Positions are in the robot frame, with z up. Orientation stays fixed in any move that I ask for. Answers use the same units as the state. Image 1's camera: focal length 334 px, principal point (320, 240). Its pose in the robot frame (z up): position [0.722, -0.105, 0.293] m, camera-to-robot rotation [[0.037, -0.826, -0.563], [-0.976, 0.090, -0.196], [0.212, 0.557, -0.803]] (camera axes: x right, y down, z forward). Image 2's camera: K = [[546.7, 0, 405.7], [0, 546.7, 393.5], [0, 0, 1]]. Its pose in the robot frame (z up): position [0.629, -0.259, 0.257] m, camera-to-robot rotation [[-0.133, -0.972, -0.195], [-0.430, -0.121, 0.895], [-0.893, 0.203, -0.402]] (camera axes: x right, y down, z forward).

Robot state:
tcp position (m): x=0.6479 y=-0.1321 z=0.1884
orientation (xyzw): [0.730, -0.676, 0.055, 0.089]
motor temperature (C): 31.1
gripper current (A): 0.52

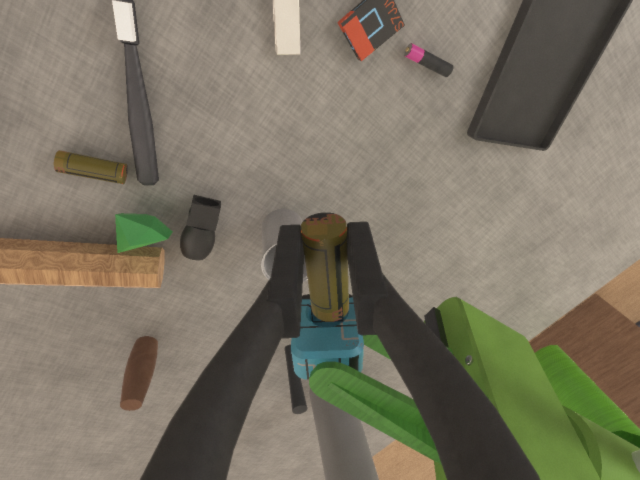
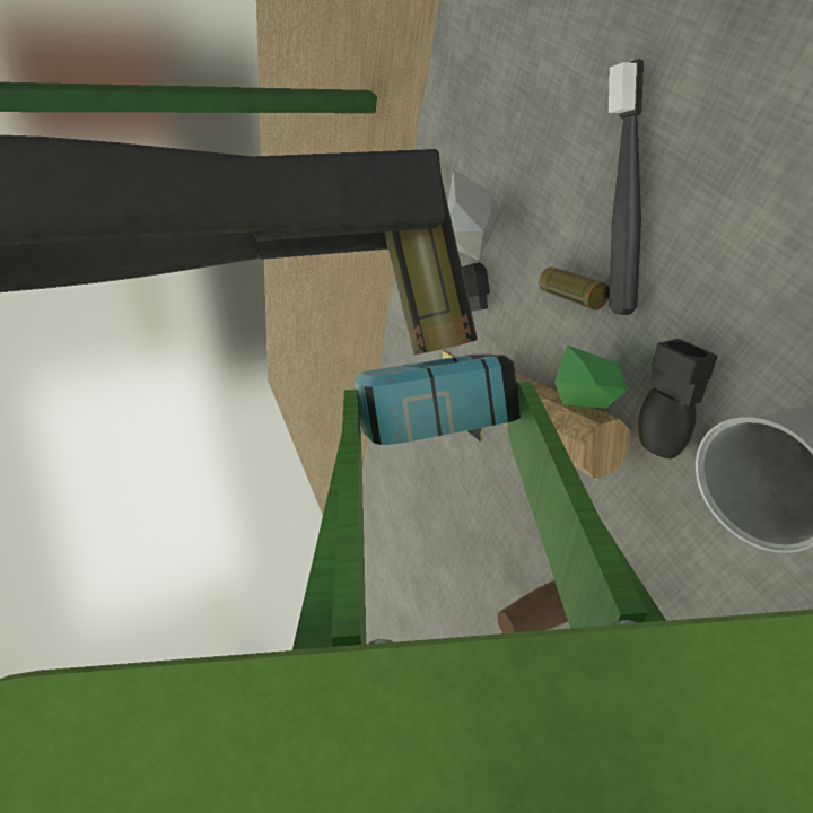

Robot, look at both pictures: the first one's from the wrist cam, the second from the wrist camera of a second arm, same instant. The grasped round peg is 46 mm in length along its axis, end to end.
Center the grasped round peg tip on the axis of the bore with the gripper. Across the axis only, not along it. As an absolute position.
x=0.6478 y=-0.1308 z=0.1872
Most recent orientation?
[0.730, -0.676, 0.055, 0.089]
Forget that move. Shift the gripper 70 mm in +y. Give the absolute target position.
x=0.6479 y=-0.0621 z=0.1884
